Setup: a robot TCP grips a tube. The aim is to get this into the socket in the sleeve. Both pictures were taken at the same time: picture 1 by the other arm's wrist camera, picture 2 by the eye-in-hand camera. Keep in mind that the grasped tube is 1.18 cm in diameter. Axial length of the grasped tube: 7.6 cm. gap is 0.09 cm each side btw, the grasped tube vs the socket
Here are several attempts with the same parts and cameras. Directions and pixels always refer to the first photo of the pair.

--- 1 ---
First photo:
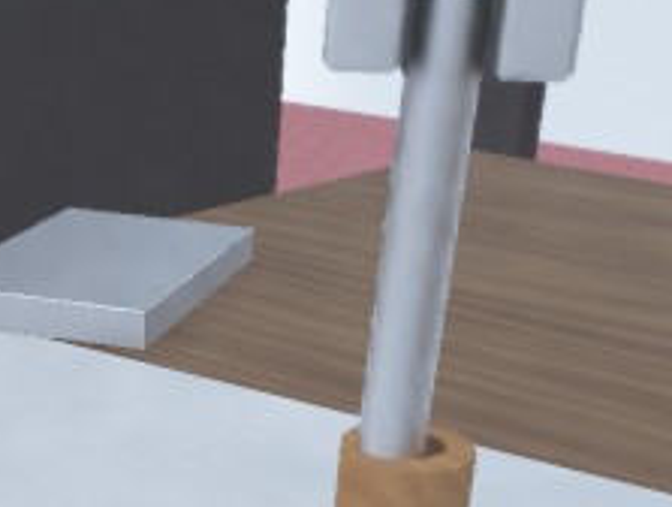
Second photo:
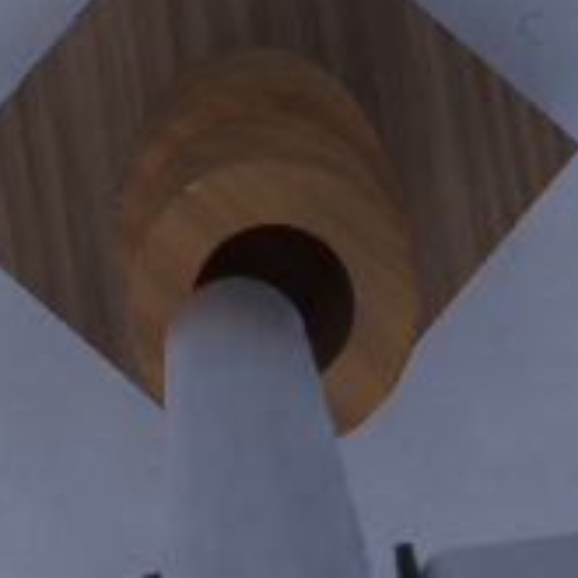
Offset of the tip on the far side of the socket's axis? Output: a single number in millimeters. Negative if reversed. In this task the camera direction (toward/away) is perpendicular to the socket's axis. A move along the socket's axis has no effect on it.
-3
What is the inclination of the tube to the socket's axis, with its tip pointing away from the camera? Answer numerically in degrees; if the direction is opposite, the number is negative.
1
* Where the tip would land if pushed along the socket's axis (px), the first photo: [390, 448]

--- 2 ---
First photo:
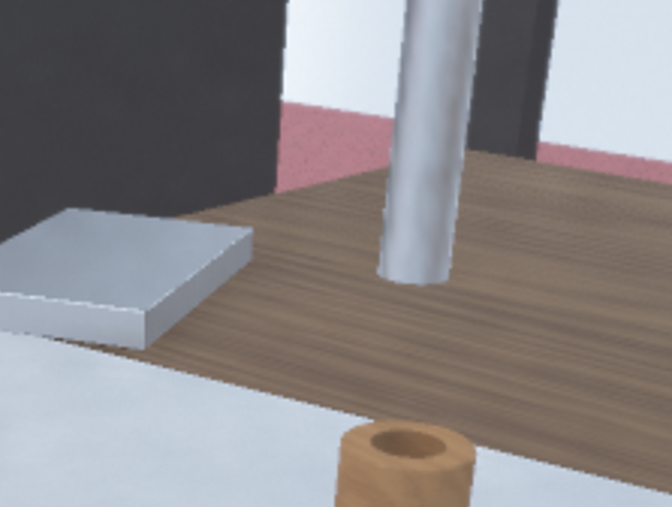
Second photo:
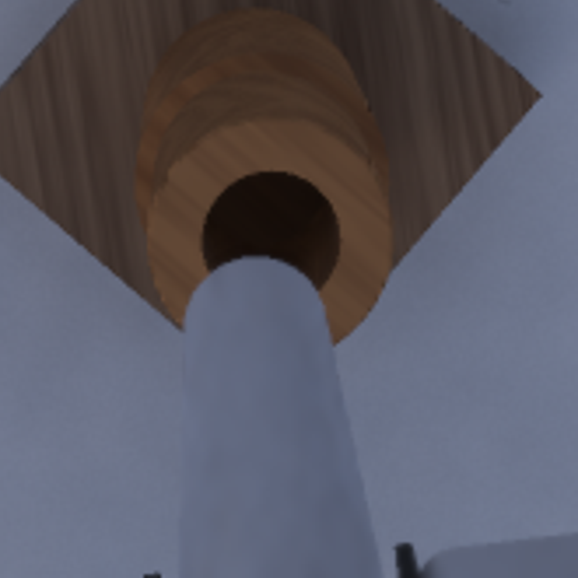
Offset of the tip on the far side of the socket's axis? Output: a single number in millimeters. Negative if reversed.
1
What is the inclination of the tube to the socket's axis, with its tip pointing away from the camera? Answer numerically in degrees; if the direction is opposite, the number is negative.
0
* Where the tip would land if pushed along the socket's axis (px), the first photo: [394, 441]

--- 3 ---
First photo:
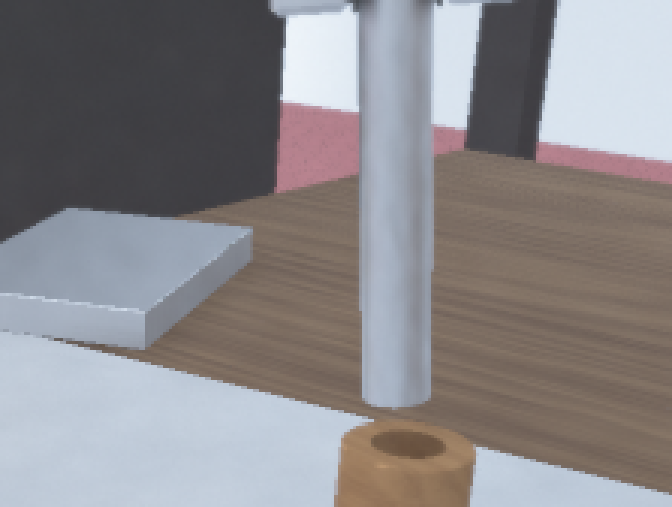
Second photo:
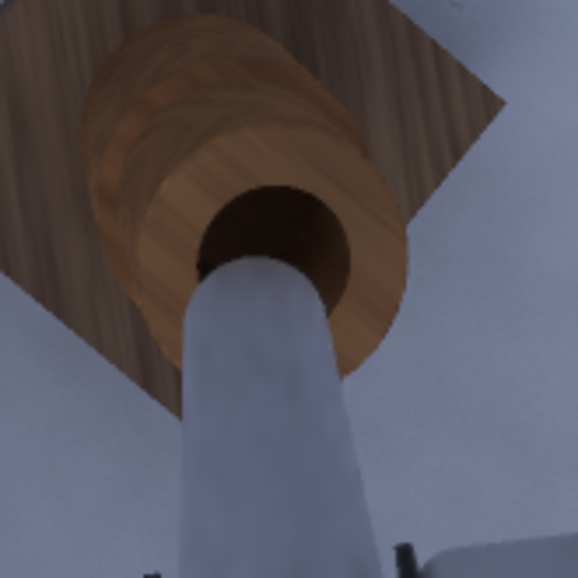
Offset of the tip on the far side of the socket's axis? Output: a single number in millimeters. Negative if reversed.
-3
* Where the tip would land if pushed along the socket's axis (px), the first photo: [390, 447]

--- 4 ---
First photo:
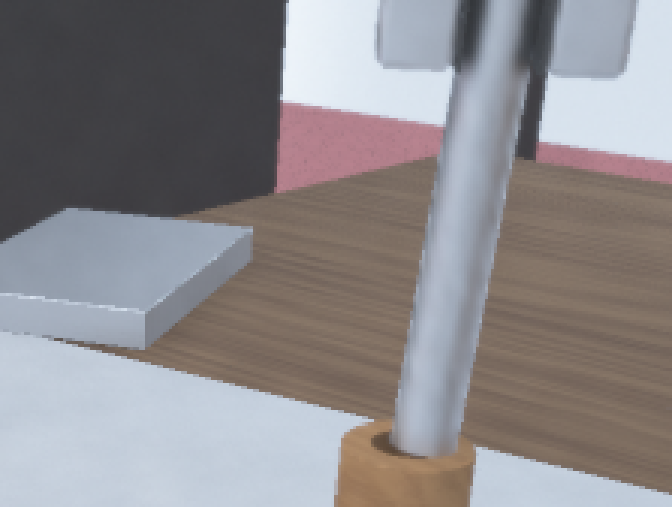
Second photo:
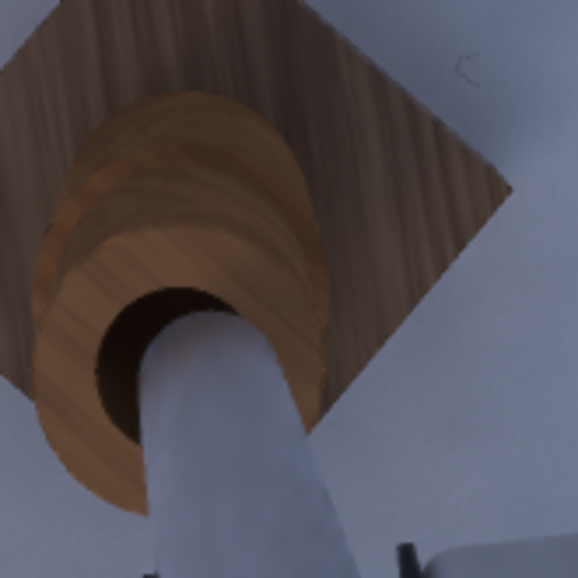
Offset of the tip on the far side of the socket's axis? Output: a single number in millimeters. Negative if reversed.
-1
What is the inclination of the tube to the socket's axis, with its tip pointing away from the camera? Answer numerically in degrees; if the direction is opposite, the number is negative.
-2
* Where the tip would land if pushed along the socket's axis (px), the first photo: [422, 447]
